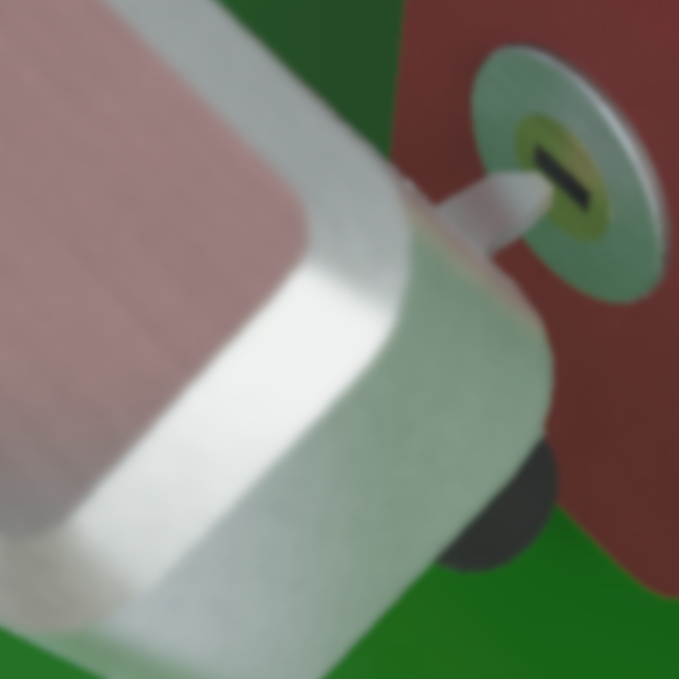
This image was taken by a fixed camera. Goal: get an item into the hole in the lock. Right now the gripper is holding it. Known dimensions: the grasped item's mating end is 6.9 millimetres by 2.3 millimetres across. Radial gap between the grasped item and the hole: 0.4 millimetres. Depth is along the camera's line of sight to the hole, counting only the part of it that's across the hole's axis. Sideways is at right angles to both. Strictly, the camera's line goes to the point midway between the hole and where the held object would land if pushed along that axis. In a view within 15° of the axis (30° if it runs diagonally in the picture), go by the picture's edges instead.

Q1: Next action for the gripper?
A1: It's lined up and straight, so slide it straight in.
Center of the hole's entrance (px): (562, 177)
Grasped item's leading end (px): (544, 189)
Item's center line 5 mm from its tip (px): (502, 214)
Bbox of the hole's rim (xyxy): [532, 140, 591, 214]
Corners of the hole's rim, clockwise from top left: (535, 140), (591, 192), (588, 214), (532, 163)
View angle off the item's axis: 61 degrees
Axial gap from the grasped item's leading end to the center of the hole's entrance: 2 mm
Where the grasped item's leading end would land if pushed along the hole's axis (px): (562, 179)
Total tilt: 0 degrees
